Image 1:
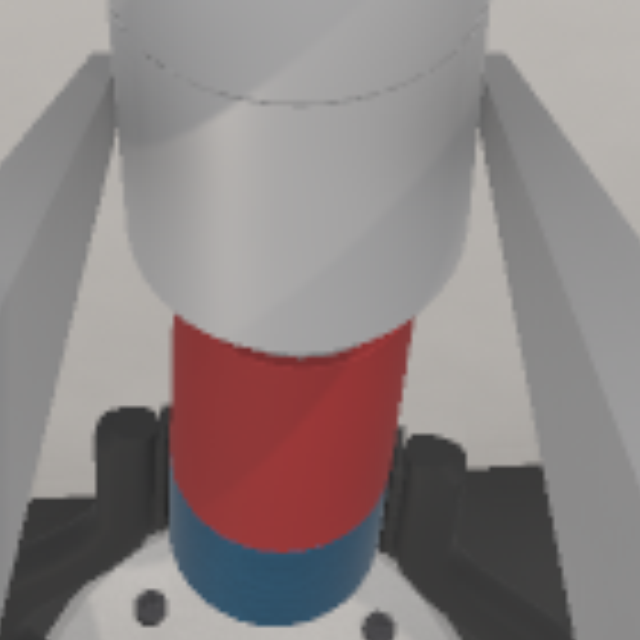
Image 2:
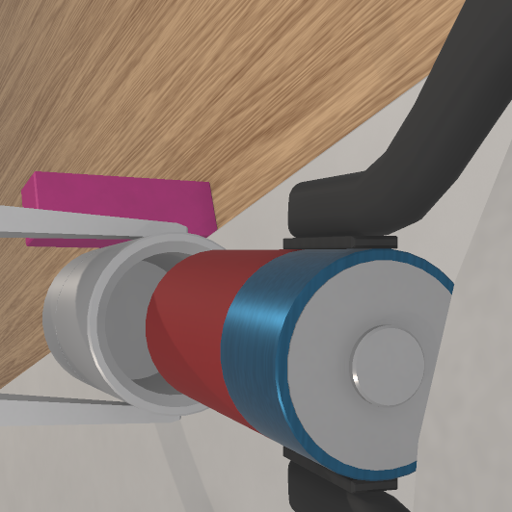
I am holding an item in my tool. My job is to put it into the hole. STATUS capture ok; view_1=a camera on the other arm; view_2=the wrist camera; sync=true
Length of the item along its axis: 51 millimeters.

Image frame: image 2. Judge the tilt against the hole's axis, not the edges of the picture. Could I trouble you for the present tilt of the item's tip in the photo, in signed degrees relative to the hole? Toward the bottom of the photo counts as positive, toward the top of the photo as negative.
-3°
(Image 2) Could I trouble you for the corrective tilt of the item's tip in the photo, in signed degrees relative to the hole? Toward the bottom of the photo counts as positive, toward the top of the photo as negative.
+3°
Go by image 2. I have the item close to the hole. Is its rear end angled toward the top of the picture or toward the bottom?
Bottom
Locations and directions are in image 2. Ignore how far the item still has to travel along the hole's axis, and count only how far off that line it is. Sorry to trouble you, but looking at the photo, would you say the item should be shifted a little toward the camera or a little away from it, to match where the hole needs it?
toward
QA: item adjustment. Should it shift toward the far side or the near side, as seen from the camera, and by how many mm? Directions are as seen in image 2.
Near side, 3.1 mm
